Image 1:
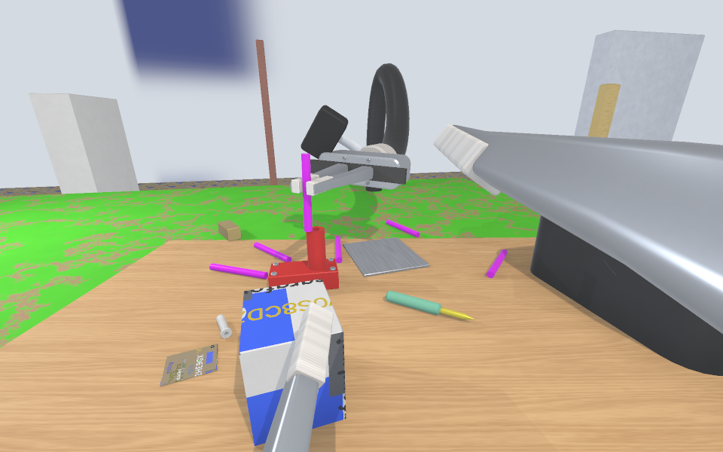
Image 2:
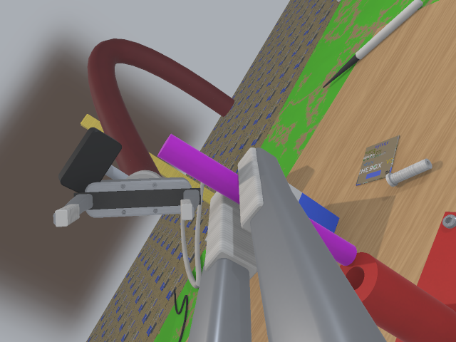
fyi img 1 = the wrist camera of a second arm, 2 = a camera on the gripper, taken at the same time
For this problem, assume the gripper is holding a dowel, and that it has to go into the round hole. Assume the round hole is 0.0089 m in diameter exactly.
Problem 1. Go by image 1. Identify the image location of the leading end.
[308, 230]
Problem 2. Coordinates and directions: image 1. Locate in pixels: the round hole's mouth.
[315, 229]
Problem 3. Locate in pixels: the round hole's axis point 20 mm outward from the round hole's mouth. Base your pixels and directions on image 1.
[314, 210]
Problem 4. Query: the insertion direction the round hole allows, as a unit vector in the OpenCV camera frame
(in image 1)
[0.00, 0.94, 0.33]
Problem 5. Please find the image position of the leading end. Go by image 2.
[348, 255]
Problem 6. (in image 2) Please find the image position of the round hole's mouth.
[354, 278]
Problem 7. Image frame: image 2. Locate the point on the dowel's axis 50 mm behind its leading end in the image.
[235, 187]
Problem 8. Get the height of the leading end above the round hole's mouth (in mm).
1.1 mm
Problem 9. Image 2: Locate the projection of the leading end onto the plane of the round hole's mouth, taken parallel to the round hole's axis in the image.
[350, 256]
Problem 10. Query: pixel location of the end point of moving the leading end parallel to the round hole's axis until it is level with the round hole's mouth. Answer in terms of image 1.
[308, 231]
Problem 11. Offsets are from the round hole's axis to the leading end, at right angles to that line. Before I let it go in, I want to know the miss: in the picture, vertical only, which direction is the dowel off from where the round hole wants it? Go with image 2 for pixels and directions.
Up
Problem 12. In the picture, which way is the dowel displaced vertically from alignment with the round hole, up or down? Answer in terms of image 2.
Up
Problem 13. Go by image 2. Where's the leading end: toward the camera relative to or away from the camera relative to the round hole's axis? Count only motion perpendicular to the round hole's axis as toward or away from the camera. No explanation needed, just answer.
Away
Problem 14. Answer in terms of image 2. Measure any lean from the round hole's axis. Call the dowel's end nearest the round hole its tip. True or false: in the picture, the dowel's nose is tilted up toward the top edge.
True
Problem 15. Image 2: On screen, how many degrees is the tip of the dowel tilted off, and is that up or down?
2°, up
